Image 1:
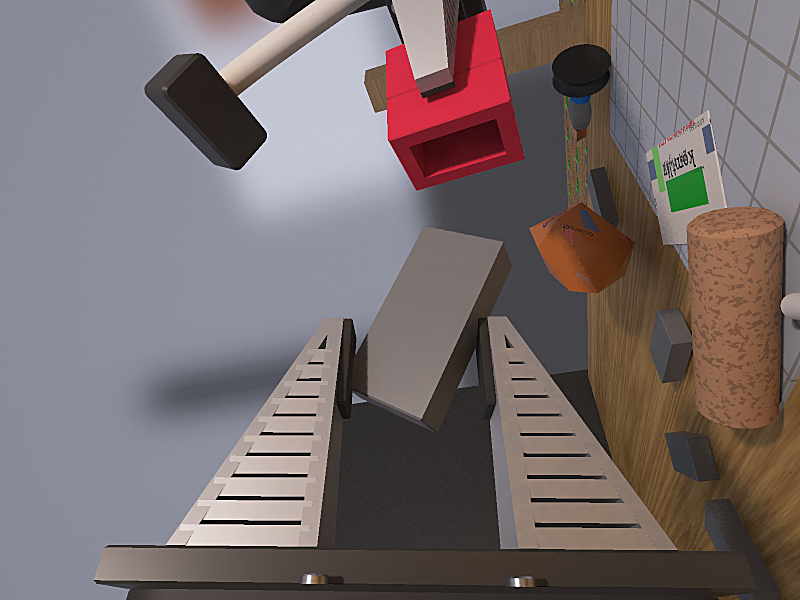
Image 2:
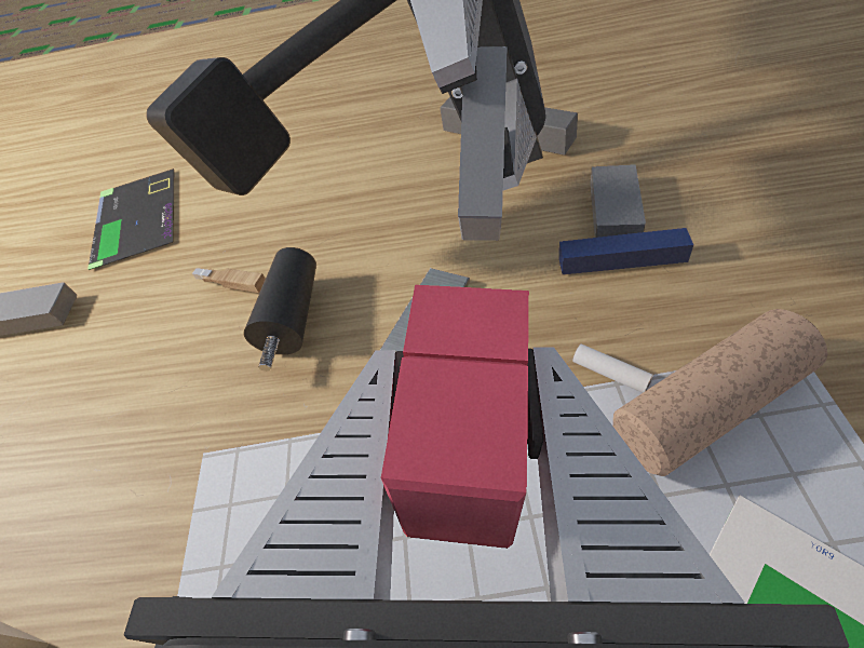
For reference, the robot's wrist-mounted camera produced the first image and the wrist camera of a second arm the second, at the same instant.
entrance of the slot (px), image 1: (458, 150)
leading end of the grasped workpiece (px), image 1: (468, 244)
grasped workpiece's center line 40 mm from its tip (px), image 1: (402, 378)
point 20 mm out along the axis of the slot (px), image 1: (464, 201)
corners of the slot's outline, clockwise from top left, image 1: (408, 146), (496, 118), (506, 154), (425, 178)
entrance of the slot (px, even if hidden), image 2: (471, 333)
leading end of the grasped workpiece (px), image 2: (480, 230)
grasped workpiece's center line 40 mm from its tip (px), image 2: (484, 96)
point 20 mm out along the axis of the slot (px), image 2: (476, 271)
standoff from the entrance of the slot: 3.5 cm
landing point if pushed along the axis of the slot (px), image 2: (471, 332)
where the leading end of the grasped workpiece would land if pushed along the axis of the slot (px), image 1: (456, 150)
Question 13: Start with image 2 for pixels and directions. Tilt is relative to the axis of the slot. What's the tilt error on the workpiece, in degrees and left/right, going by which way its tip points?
3° right
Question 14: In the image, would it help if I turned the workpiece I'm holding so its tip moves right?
No
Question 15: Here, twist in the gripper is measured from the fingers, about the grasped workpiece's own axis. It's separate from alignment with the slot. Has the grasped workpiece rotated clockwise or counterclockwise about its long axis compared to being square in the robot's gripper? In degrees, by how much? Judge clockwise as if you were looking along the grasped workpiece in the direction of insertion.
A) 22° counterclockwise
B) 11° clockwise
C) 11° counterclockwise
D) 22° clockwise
A
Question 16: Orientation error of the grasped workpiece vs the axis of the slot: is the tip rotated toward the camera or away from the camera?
away
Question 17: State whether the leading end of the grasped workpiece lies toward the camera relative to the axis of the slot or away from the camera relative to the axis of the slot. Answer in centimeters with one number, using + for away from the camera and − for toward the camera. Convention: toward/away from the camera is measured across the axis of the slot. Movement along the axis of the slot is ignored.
0.0
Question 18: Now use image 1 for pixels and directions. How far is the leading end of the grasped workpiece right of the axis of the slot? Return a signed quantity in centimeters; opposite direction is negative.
0.0
